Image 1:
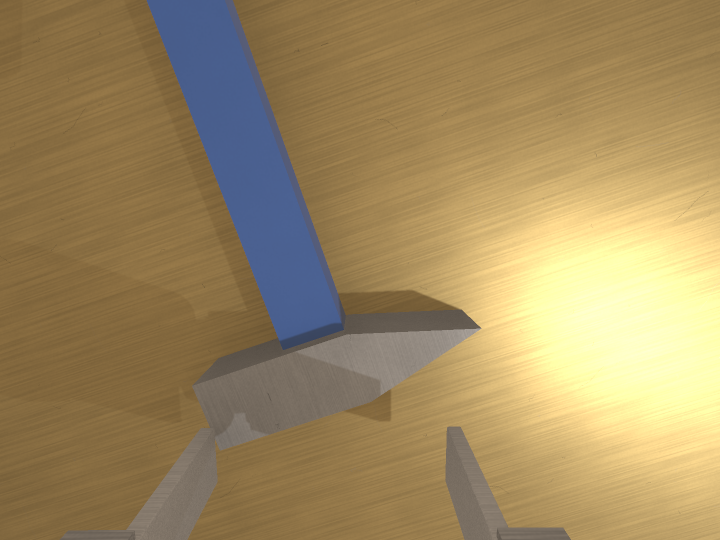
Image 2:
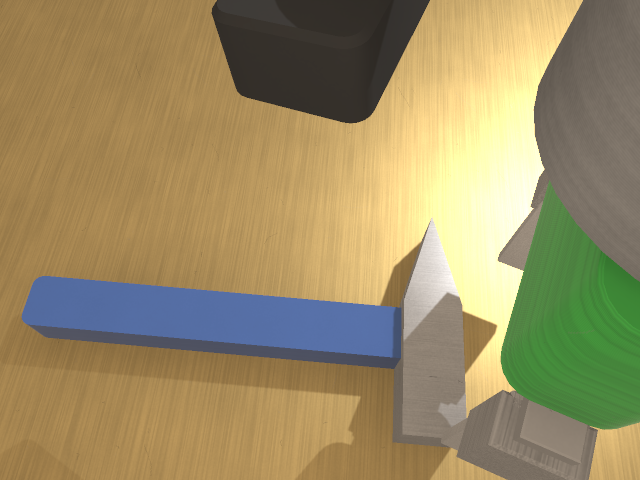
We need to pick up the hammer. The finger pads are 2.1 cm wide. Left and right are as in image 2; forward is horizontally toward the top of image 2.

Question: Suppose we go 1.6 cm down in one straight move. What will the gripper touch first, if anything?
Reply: The hammer
